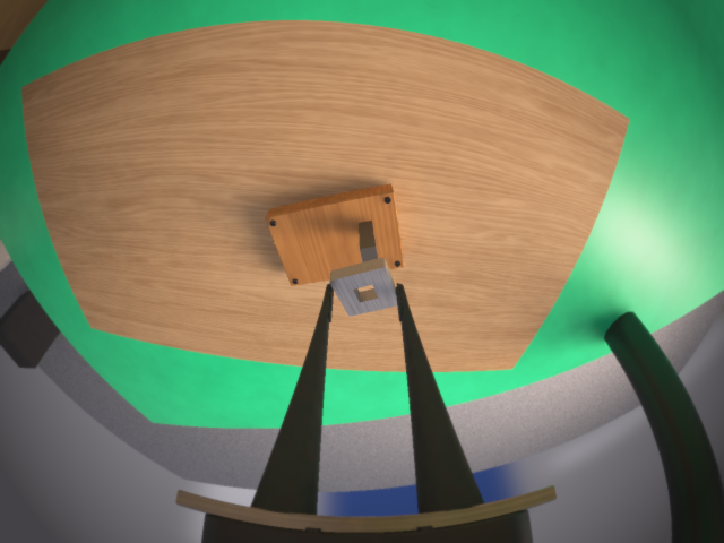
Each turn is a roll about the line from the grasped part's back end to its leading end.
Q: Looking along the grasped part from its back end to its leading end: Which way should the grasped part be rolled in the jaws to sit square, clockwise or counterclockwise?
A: Clockwise
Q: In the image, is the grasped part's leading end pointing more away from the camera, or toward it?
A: Away
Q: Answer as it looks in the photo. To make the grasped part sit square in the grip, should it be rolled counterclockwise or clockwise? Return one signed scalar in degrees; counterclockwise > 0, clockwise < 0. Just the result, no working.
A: -19.0
